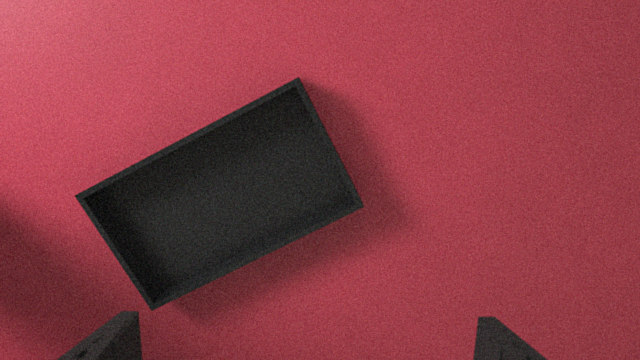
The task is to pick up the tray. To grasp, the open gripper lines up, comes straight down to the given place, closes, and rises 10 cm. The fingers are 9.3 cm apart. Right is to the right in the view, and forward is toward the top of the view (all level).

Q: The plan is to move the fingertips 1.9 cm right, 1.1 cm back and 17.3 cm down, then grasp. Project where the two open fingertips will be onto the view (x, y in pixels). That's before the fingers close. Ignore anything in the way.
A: (270, 200) and (408, 203)

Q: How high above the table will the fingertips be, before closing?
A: 0.9 cm

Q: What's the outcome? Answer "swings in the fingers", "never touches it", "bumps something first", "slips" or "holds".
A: holds
